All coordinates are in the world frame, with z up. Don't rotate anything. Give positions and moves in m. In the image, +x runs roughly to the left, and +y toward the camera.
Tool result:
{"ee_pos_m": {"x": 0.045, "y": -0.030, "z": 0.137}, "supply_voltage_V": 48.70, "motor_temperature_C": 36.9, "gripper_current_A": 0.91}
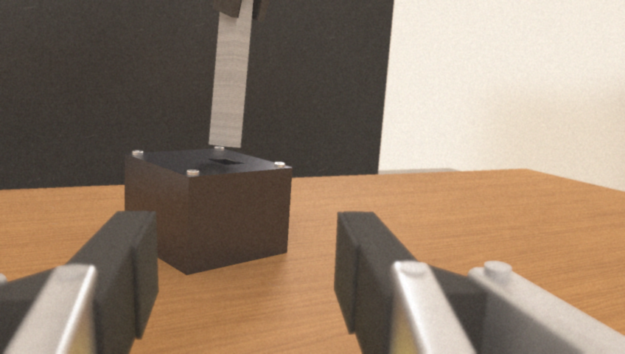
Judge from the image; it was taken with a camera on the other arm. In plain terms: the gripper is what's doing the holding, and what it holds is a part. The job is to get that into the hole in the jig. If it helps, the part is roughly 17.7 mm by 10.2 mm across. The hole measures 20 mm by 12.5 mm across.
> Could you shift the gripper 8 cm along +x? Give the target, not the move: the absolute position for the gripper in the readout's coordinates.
{"x": 0.125, "y": -0.030, "z": 0.137}
